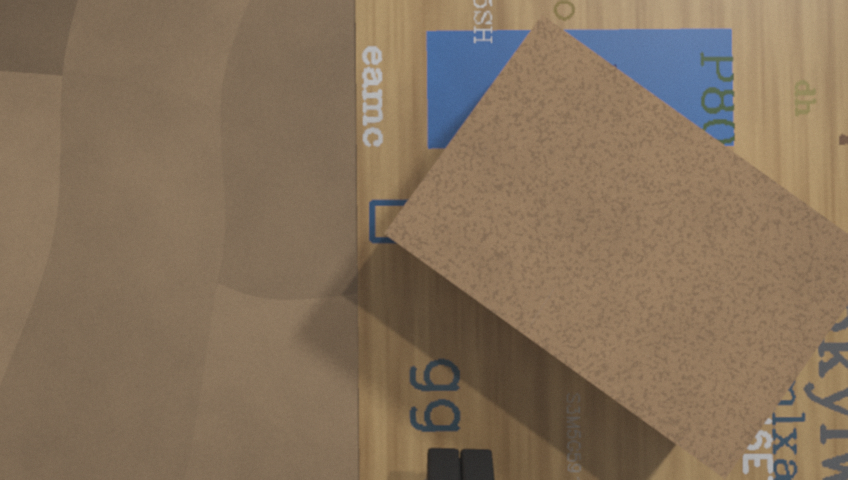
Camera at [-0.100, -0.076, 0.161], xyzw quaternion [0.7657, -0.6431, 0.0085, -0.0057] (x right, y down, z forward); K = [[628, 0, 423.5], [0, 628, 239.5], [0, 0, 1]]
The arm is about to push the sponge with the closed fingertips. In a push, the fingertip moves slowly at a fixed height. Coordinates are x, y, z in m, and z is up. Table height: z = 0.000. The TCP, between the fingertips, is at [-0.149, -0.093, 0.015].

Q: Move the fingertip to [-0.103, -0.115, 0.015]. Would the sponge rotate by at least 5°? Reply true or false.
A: false

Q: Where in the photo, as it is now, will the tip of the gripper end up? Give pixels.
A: [583, 291]

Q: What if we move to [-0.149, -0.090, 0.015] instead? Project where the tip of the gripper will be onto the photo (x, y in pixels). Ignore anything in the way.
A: [442, 472]

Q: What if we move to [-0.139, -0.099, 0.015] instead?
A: [491, 433]
